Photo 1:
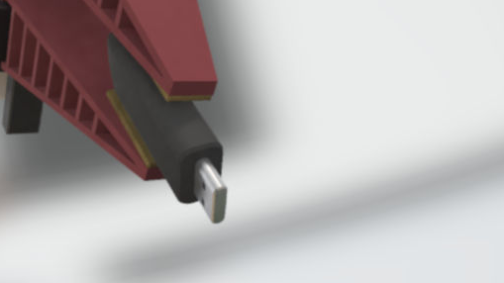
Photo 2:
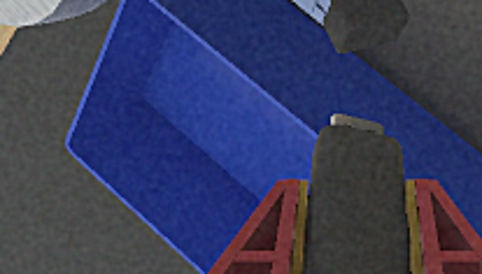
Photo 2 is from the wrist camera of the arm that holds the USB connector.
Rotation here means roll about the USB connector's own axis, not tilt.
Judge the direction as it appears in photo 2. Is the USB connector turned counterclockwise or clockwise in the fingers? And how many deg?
15° clockwise
